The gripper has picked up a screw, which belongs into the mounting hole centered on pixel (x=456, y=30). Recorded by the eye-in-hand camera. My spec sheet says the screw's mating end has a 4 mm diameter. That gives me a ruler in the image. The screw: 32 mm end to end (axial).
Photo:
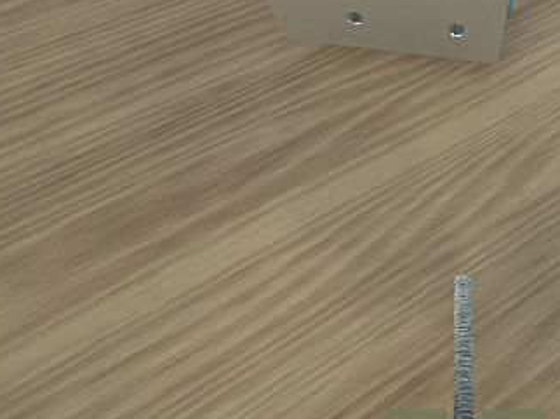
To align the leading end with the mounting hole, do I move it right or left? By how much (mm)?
left, 11.0 mm
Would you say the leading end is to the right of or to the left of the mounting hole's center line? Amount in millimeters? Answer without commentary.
right, 11.0 mm
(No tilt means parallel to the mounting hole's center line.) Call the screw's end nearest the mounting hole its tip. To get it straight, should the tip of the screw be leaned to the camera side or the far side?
Lean it 22° to the camera side.
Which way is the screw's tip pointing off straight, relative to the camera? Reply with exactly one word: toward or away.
away
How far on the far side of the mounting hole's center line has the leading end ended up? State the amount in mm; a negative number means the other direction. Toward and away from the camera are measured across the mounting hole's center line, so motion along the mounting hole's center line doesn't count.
5.2
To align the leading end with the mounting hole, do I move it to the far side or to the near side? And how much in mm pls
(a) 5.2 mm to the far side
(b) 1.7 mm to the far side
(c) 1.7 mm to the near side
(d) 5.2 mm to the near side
d
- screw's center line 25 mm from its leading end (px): [463, 405]
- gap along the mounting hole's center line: 69.0 mm
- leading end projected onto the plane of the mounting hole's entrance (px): [490, 46]
